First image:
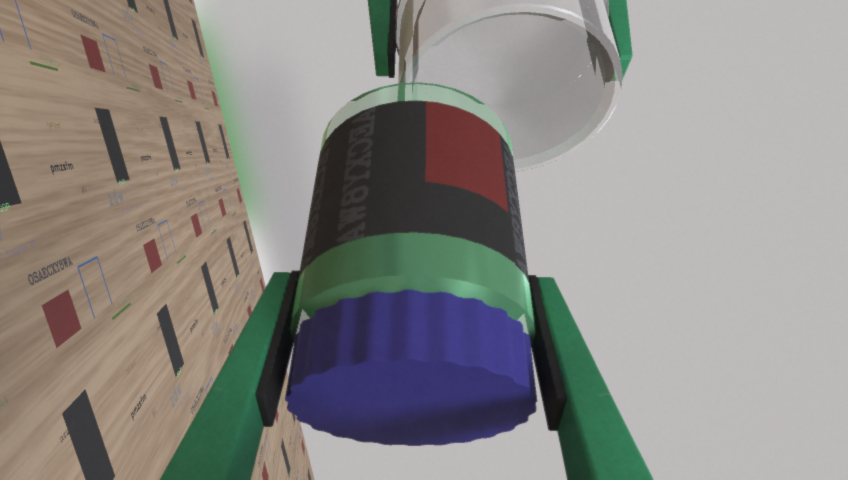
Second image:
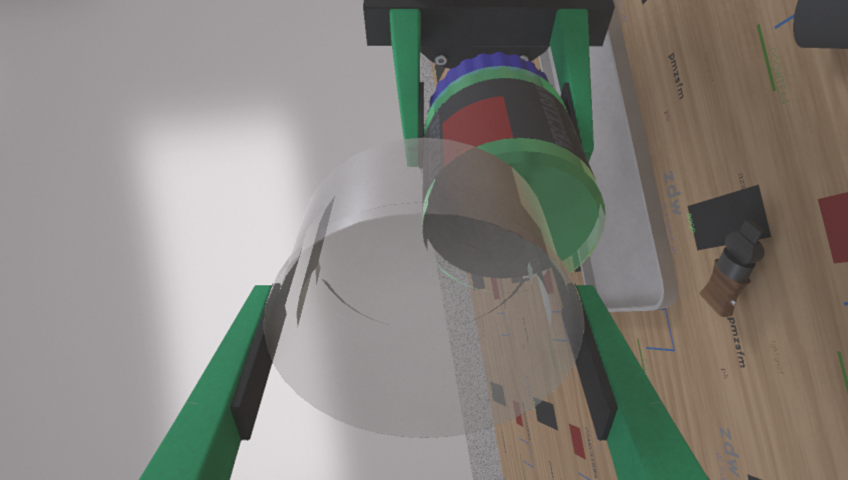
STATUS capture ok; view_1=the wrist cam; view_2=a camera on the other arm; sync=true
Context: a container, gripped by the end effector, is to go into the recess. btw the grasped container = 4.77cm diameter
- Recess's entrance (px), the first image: (507, 103)
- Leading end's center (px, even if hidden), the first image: (416, 155)
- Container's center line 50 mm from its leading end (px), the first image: (413, 333)
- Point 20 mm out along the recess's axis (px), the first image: (514, 163)
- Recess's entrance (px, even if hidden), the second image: (424, 248)
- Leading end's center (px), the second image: (513, 234)
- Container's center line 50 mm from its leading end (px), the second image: (495, 137)
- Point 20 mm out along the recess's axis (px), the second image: (424, 202)
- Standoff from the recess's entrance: 13 mm
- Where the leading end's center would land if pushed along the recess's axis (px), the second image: (521, 266)
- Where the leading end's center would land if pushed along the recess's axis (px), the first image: (417, 117)
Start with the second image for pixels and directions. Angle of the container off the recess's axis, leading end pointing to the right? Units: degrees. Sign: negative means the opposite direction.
-1
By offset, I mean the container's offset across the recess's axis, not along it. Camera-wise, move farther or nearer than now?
Nearer
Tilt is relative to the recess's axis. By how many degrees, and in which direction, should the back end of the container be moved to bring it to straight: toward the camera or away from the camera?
4°, away from the camera
